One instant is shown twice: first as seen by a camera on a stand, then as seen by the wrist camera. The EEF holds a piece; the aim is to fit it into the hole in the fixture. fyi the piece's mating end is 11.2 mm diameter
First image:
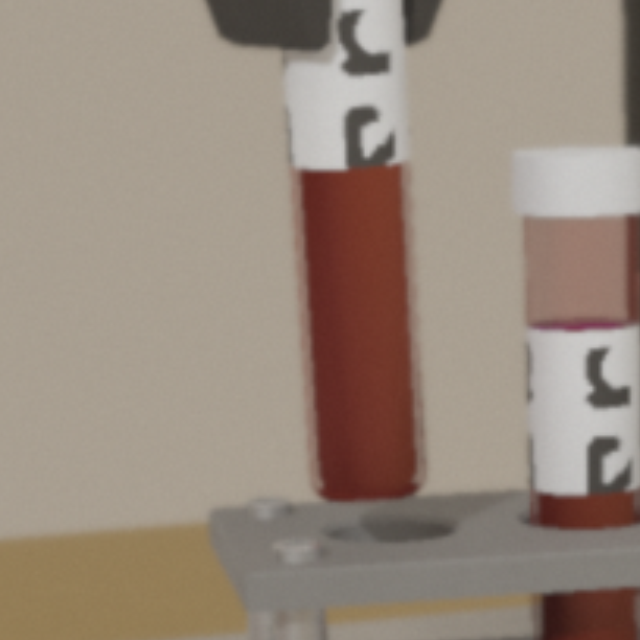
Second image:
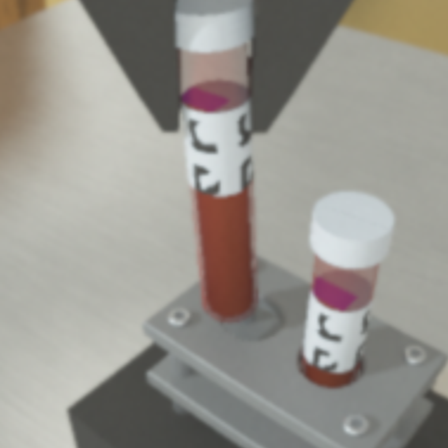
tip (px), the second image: [230, 304]
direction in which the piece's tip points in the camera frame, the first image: [0.05, 0.98, 0.21]
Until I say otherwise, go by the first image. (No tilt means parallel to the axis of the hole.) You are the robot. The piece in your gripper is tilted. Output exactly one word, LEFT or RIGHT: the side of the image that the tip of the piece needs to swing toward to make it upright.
LEFT
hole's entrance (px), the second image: [253, 316]
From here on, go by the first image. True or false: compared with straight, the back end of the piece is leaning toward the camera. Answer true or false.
true
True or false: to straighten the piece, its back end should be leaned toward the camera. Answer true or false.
false
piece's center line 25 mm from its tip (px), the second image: [223, 206]
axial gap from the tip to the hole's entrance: 4.7 mm
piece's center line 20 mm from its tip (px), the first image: [357, 284]
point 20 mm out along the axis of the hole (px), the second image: [256, 242]
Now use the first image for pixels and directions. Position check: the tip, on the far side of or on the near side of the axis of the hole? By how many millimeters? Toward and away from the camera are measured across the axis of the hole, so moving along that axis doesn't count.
near side, 4.5 mm
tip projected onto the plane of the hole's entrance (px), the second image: [230, 321]
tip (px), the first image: [369, 490]
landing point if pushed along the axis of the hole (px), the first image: [370, 538]
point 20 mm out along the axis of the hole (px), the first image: [386, 325]
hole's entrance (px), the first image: [391, 528]
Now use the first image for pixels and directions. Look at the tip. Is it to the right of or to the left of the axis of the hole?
left
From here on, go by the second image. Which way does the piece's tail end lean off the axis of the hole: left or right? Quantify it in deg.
left, 4°
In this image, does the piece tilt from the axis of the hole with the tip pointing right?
yes
